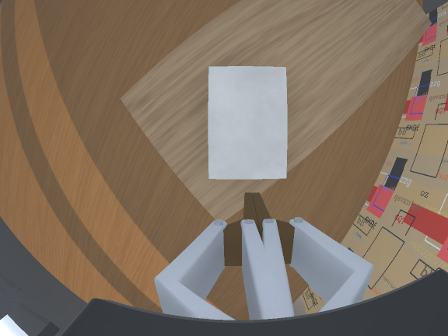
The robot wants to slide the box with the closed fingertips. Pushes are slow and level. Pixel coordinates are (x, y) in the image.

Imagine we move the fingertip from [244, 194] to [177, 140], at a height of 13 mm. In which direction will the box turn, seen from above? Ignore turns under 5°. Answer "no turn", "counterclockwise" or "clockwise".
clockwise
